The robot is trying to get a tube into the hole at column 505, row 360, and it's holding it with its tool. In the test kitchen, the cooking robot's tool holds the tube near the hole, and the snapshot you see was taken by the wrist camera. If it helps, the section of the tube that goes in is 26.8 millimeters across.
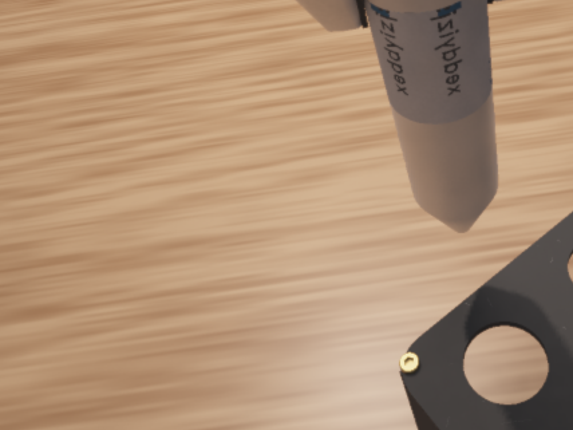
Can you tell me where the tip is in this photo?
x=461, y=224
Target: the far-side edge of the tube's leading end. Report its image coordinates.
x=461, y=216
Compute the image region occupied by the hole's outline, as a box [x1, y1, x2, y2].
[463, 321, 548, 404]
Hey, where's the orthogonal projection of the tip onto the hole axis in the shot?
x=503, y=320
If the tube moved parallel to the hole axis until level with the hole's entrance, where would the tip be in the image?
x=466, y=268
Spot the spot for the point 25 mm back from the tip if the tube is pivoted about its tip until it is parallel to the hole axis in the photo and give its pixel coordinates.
x=455, y=174
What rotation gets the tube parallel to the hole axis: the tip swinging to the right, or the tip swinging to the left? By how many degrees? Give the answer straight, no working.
1.2° left
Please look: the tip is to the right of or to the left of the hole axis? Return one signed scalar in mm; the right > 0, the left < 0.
-11
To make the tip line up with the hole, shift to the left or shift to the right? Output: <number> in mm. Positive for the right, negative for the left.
11
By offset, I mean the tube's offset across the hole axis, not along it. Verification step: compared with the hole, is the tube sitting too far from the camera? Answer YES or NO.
YES
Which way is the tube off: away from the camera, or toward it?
away
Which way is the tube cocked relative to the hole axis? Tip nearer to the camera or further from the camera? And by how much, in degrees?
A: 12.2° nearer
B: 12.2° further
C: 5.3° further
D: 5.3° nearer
C
